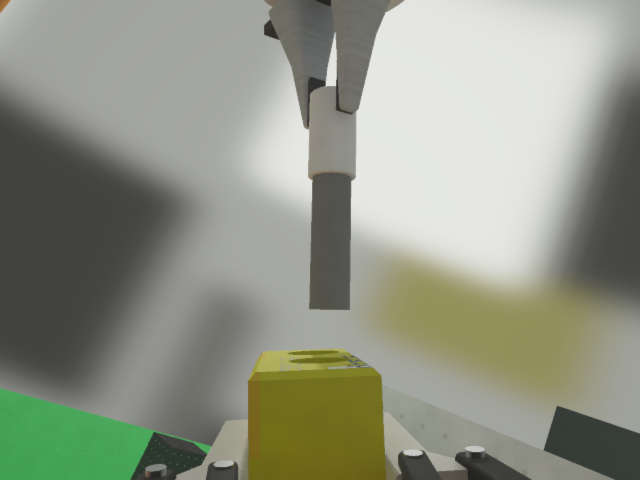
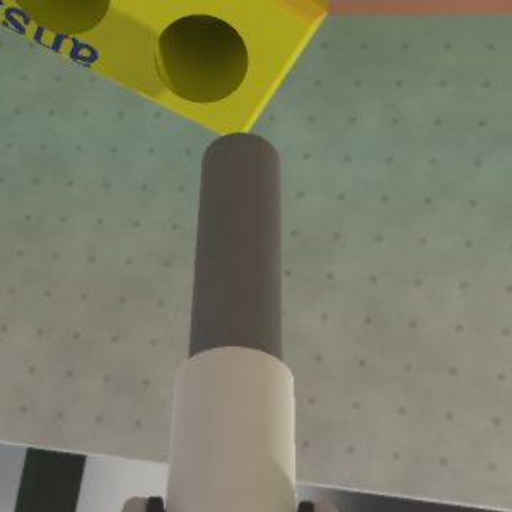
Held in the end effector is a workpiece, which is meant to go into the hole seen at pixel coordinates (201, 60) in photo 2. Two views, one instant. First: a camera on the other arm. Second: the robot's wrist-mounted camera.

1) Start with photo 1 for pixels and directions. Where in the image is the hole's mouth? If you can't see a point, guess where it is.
[313, 352]
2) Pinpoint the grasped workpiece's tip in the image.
[329, 309]
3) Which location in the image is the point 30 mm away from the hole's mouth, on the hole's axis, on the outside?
[311, 268]
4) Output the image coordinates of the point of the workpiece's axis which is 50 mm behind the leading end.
[331, 183]
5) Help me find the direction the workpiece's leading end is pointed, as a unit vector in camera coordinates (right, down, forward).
[-0.02, 0.99, -0.17]
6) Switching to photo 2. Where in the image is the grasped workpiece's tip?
[241, 165]
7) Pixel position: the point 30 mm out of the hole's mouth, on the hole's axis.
[194, 156]
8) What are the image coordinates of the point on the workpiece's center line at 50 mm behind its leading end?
[234, 369]
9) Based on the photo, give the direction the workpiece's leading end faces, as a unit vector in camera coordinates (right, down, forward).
[0.03, -0.84, 0.53]
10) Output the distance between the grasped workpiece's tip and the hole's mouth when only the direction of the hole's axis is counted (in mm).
15 mm
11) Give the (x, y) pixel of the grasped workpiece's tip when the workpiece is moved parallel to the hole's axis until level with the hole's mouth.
[242, 120]
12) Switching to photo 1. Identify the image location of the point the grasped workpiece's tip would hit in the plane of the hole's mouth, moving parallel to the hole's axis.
[330, 349]
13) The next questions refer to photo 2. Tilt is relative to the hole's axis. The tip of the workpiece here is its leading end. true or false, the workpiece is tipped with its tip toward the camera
true
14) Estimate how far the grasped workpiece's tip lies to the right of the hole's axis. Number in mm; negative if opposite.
9
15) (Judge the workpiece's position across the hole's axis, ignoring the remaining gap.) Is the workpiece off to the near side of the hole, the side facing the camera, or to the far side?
far
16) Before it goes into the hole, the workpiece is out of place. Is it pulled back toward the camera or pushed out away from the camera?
Pushed out
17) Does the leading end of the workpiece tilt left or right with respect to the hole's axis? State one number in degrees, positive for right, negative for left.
0
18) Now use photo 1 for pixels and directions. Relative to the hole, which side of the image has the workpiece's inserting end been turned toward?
Left
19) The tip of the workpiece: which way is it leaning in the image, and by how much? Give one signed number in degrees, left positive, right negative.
3°
